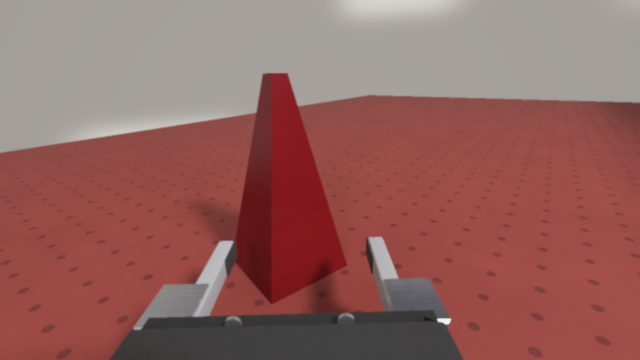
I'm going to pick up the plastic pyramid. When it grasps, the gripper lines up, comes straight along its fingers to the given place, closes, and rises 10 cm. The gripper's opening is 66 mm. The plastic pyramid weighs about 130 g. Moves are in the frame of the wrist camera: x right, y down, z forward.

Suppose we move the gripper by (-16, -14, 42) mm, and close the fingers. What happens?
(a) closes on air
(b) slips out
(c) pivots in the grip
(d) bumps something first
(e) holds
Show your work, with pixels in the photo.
Open fingertips: (228, 212) and (330, 209)
Their height above the table: 35 mm
Way in: a finger hits the plastic pyramid at (331, 224).
Answer: d

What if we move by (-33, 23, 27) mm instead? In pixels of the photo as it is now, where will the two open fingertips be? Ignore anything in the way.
(193, 275) and (304, 272)

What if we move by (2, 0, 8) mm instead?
(243, 245) and (366, 241)

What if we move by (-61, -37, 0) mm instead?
(116, 176) and (246, 173)

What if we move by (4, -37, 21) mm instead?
(252, 175) and (366, 172)

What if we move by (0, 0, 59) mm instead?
(259, 229) and (353, 226)

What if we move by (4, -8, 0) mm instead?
(245, 232) and (374, 228)
